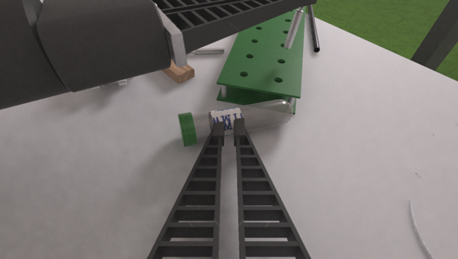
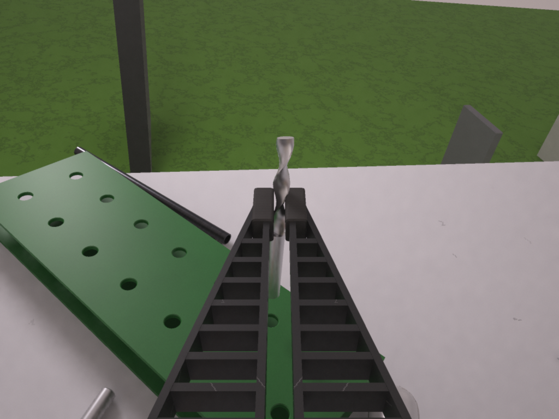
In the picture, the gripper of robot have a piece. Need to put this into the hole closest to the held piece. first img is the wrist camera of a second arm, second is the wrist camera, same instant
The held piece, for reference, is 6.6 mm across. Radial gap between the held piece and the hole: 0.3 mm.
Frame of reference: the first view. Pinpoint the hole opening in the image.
[281, 61]
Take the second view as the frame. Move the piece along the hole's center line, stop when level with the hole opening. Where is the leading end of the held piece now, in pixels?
[268, 313]
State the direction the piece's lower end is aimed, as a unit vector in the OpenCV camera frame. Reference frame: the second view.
[-0.08, 0.88, 0.46]
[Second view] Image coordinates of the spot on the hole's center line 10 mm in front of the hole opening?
[273, 305]
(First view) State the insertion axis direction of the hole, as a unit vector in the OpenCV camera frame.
[-0.04, 0.67, 0.74]
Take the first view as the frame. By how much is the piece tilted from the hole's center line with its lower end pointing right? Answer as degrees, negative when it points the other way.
-6
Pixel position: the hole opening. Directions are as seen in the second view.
[270, 320]
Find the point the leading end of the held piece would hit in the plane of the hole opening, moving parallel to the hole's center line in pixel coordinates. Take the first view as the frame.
[284, 59]
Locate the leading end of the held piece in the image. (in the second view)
[271, 295]
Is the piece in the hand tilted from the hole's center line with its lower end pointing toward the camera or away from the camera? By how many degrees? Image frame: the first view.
8° toward
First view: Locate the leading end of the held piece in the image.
[286, 47]
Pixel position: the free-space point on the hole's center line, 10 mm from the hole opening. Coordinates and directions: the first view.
[283, 51]
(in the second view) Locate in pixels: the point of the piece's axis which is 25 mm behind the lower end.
[276, 246]
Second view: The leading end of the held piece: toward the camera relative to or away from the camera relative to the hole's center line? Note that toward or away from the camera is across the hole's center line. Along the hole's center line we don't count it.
Away
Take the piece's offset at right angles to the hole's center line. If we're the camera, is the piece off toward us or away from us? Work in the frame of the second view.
away from us
